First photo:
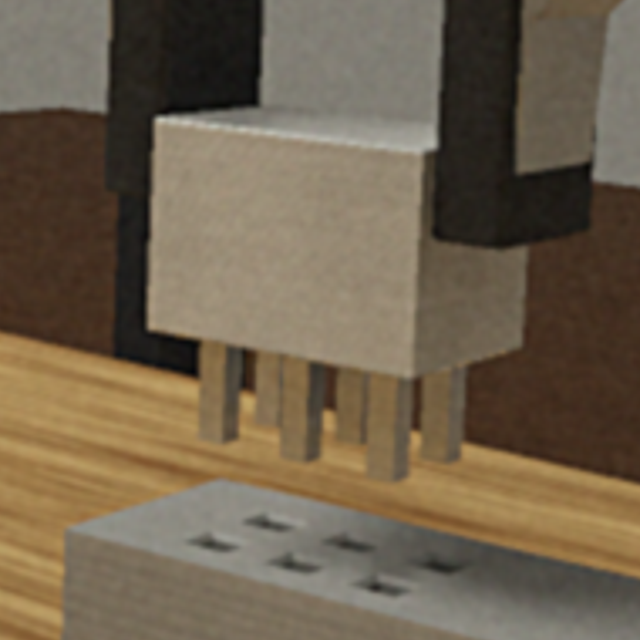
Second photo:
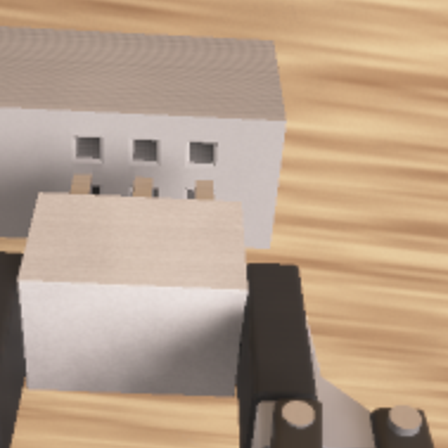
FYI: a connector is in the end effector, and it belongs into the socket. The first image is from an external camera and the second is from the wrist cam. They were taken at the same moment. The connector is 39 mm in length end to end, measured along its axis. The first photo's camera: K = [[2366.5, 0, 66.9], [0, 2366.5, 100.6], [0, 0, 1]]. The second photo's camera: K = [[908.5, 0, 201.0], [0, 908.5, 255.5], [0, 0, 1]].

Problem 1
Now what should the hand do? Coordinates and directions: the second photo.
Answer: It's lined up and straight, so guide it straight in.
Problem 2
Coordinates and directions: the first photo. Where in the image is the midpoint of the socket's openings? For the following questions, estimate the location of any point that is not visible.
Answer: (327, 552)
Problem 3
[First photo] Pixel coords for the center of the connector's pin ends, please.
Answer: (328, 449)
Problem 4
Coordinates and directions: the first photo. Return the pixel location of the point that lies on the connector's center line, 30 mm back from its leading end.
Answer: (339, 203)
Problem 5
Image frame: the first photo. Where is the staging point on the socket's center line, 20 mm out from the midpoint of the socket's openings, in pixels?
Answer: (334, 390)
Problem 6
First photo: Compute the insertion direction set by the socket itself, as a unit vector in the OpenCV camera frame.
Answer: [-0.03, 0.99, 0.11]
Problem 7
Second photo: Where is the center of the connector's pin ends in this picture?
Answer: (143, 209)
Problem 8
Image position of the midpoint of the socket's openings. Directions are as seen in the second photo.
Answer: (143, 176)
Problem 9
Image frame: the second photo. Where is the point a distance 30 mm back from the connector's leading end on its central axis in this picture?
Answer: (135, 306)
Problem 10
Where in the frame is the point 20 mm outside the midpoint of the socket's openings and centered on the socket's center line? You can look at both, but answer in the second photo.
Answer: (139, 231)
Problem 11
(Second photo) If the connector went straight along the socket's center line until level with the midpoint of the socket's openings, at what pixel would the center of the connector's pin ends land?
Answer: (146, 175)
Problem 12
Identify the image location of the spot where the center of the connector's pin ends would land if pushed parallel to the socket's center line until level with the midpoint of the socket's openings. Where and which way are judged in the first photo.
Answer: (323, 552)
